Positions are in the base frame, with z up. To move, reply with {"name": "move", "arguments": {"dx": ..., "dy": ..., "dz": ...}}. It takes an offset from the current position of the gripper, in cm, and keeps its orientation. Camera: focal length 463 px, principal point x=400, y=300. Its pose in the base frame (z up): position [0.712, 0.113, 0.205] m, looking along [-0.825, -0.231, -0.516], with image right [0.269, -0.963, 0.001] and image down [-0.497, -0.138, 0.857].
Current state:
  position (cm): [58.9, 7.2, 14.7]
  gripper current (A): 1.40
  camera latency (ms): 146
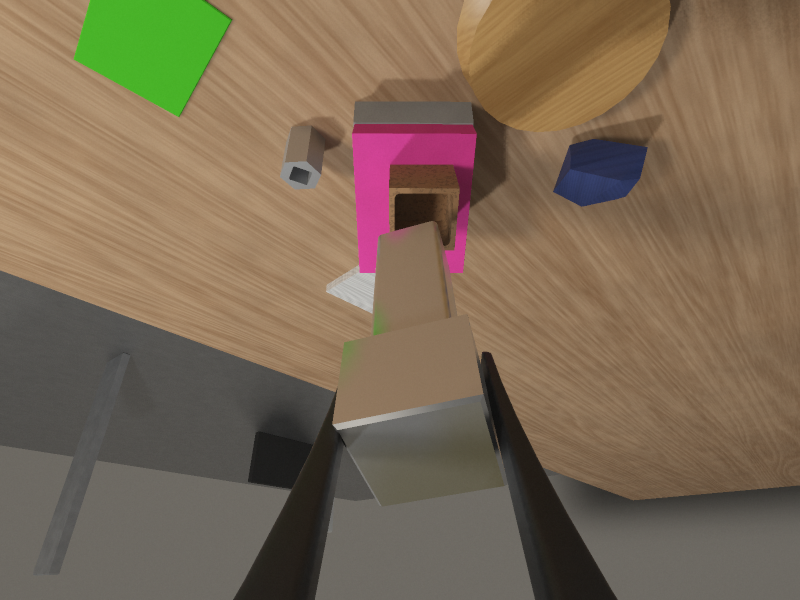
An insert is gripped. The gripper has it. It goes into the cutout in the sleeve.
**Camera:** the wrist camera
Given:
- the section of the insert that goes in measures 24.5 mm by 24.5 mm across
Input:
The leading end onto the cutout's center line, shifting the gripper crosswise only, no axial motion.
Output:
{"name": "move", "arguments": {"dx": 0.5, "dy": -0.3, "dz": -0.2}}
